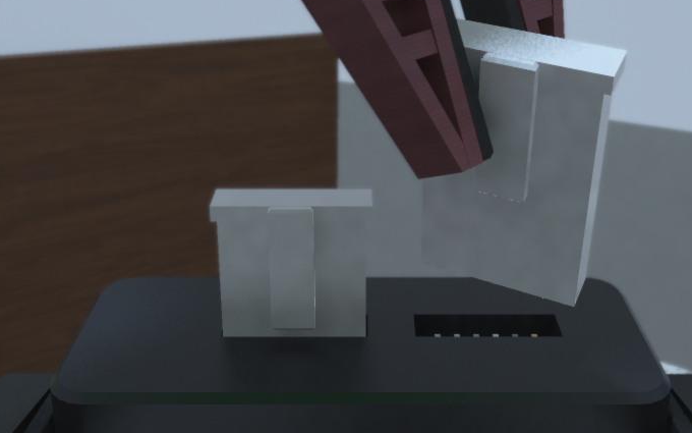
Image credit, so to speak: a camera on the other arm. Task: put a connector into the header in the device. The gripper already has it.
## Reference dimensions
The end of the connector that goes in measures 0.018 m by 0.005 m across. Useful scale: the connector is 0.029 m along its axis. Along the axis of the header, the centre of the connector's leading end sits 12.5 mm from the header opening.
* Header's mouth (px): [486, 325]
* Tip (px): [502, 272]
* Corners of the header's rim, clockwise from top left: [413, 314], [554, 314], [562, 336], [415, 336]
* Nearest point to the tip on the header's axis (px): [490, 236]
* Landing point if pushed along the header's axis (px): [497, 367]
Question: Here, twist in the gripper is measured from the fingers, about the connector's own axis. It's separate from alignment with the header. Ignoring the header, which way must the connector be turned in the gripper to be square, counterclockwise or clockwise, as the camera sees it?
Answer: It must be turned clockwise in the gripper.
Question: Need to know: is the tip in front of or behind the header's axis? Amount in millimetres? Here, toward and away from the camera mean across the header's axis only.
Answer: 9.5 mm in front
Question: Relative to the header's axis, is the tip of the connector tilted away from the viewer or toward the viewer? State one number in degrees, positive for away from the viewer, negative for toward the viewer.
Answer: 14
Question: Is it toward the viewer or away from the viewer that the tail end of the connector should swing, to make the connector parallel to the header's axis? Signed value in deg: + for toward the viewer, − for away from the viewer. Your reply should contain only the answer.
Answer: -14
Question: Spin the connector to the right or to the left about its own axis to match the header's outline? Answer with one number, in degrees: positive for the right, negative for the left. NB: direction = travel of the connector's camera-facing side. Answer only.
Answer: 25
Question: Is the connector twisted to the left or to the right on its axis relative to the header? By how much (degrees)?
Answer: 25 degrees left
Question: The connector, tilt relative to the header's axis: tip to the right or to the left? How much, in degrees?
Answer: 1 degree left
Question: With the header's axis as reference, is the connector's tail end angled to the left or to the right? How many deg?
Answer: 1 degree right
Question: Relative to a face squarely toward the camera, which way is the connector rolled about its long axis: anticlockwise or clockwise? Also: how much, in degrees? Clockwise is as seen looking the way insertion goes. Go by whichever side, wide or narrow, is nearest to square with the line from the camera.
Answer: 15 degrees clockwise
